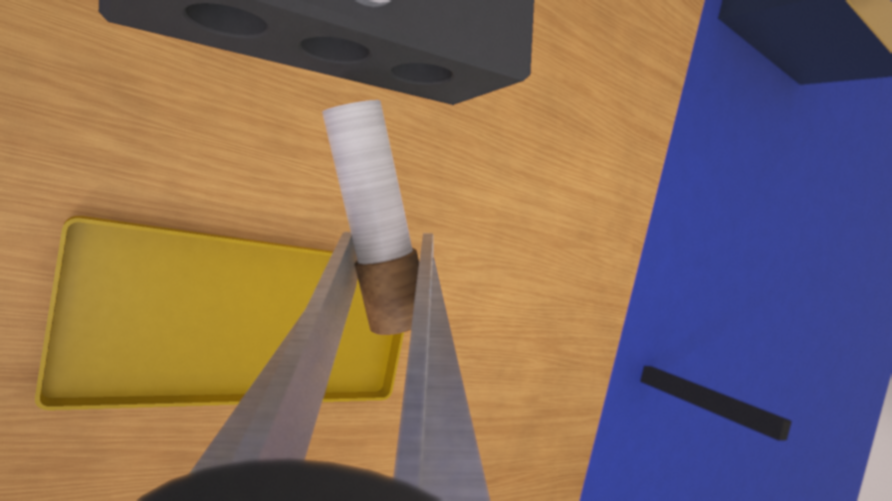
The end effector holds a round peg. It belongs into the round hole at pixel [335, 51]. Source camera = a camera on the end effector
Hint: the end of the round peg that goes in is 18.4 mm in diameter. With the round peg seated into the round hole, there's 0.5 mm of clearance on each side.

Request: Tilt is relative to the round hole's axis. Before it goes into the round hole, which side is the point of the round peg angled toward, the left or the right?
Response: It's angled toward the left.
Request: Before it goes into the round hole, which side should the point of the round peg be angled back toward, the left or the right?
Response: It should be angled back toward the right.
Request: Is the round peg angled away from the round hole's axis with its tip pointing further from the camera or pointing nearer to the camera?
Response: nearer
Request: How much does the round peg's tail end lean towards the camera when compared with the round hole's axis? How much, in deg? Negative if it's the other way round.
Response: -9
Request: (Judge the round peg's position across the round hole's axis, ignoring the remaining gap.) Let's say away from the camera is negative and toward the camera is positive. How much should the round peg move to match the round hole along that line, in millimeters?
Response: +12.2 mm
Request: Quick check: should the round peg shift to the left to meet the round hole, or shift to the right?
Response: It should shift to the left.
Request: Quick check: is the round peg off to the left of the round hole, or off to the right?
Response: It's off to the right.
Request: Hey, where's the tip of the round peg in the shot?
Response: [351, 106]
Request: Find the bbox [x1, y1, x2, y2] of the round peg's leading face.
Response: [322, 100, 380, 112]
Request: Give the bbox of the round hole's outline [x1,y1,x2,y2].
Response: [300, 37, 369, 63]
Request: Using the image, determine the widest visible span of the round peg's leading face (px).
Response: 59 px
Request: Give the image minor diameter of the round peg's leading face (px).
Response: 6 px
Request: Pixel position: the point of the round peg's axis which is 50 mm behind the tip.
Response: [386, 259]
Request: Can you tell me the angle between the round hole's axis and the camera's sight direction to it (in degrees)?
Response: 70°
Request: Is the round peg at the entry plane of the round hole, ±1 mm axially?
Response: no
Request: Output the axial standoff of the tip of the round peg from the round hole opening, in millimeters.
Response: 12.2 mm
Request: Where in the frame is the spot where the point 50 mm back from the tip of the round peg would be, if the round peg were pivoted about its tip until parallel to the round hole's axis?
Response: [343, 266]
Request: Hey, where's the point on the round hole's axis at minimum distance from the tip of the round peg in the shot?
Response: [333, 93]
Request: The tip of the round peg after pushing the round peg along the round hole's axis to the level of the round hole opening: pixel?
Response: [353, 67]
